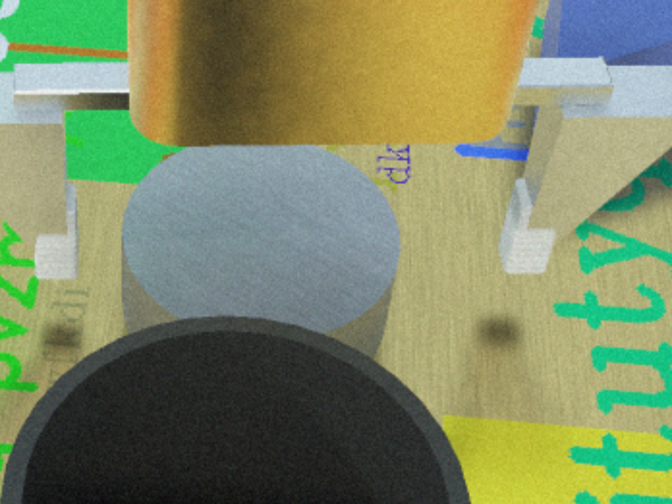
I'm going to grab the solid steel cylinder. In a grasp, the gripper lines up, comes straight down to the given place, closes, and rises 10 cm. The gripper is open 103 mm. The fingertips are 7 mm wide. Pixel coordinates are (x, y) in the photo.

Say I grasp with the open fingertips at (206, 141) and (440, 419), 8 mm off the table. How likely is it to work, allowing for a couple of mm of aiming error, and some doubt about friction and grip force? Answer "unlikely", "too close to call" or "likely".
too close to call
